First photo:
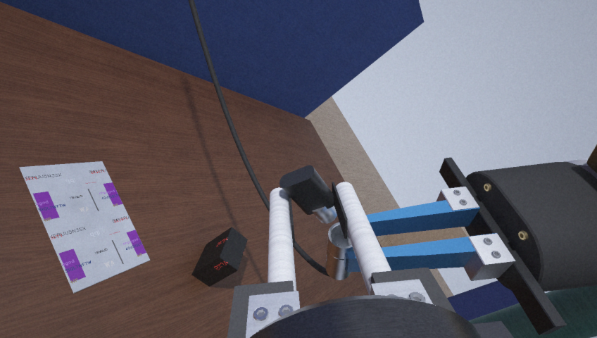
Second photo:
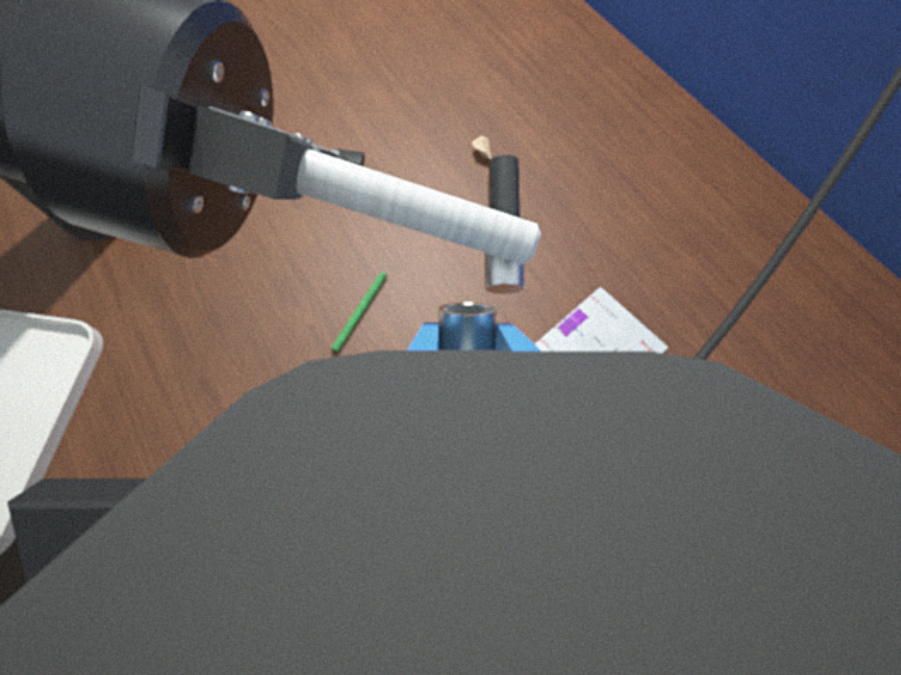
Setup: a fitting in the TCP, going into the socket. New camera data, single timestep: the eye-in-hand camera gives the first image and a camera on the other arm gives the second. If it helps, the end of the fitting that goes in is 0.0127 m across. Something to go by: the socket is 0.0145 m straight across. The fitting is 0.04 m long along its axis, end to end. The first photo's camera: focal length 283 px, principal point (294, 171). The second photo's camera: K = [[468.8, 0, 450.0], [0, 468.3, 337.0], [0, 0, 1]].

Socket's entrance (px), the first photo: (343, 234)
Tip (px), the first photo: (328, 214)
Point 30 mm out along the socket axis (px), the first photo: (348, 203)
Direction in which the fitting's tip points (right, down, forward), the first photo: [0.48, 0.59, 0.65]
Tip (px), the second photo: (504, 289)
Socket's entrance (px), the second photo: (467, 308)
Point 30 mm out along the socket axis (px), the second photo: (469, 206)
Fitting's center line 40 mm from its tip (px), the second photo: (502, 172)
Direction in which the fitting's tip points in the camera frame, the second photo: [0.00, 0.99, -0.17]
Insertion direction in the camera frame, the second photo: [-0.01, 0.96, 0.29]
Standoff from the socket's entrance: 4.6 mm
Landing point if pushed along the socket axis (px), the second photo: (504, 303)
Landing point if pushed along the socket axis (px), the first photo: (327, 218)
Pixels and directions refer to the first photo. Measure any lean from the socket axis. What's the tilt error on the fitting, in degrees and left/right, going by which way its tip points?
26° right
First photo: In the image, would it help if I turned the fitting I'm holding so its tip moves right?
No
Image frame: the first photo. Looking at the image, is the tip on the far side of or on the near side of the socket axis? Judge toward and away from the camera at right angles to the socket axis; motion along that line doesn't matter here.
Far side
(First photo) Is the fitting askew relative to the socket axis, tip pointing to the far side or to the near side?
Far side
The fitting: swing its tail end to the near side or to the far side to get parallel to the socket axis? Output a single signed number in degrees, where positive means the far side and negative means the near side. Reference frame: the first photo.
7
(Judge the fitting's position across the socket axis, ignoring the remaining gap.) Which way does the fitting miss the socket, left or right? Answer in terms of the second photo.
right
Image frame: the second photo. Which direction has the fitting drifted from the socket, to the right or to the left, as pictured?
It has drifted to the right.
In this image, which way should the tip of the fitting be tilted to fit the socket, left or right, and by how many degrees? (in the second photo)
Left, 2 degrees
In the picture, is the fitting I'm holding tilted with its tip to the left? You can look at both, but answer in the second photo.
No
